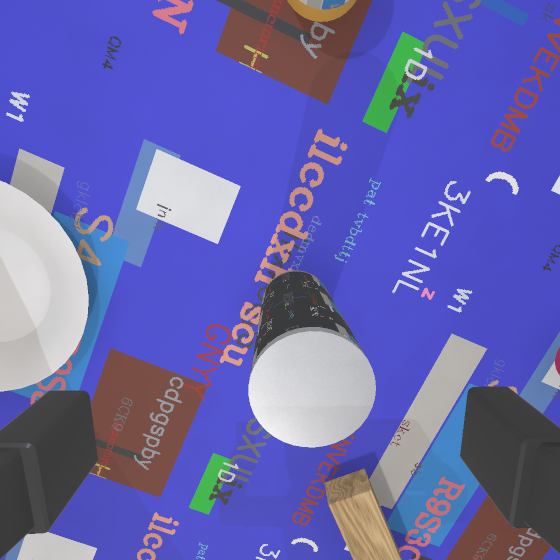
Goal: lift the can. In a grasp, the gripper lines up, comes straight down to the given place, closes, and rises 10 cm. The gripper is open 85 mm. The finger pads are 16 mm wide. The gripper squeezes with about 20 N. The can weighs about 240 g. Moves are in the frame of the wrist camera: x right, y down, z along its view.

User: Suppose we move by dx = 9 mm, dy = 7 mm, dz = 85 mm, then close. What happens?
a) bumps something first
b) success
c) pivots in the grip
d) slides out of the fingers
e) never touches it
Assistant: b

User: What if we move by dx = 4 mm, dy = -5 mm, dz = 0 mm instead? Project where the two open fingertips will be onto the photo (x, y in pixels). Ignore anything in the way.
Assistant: (110, 404) and (477, 401)

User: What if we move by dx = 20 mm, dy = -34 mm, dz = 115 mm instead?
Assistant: (240, 280) and (390, 279)

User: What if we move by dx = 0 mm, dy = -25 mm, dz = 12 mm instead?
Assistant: (119, 314) and (438, 312)

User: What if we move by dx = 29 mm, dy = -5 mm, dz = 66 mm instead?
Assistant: (248, 348) and (449, 346)

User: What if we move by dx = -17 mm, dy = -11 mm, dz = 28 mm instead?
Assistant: (87, 354) and (360, 351)

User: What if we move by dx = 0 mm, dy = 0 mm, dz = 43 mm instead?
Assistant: (160, 374) and (398, 372)
